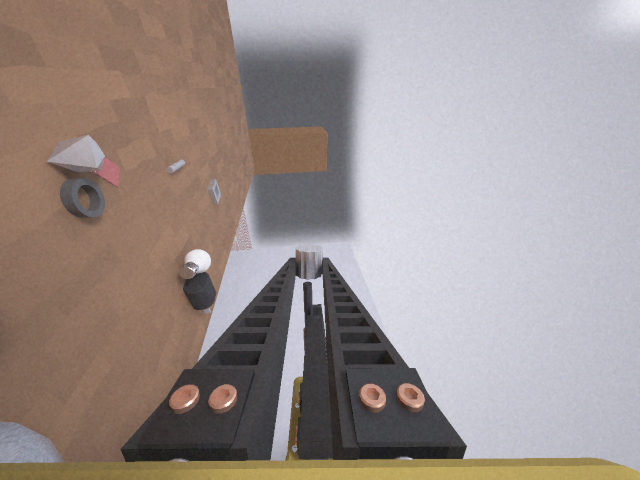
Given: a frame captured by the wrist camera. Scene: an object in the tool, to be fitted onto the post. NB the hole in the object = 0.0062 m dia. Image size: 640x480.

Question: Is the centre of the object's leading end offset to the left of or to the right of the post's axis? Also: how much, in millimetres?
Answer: 1.2 mm right
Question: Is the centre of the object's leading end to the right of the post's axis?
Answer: Yes
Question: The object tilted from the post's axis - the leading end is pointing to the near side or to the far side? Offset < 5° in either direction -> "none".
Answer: none
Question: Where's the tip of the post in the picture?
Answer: x=307, y=283
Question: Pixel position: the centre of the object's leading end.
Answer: x=308, y=274
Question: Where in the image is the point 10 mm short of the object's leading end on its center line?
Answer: x=309, y=259
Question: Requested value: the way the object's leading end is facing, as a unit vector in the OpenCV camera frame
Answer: [-0.02, 0.96, 0.29]
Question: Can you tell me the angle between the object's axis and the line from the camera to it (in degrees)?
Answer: 66
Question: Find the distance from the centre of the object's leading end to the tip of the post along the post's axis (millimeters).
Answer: 6.9
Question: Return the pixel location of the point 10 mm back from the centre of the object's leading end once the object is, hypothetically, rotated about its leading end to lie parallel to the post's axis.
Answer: x=308, y=259
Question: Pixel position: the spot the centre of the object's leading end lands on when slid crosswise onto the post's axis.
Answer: x=307, y=274
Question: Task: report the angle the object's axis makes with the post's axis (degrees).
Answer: 3
